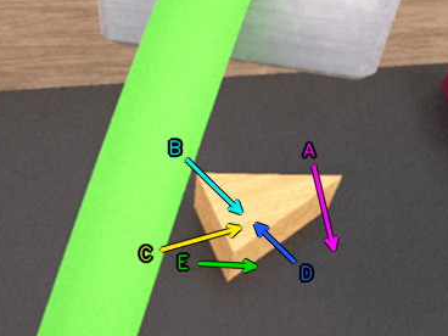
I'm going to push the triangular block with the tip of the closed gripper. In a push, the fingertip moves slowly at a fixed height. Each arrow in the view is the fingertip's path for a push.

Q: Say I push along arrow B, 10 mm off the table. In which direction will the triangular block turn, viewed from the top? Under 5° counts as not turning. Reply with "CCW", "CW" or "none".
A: CCW
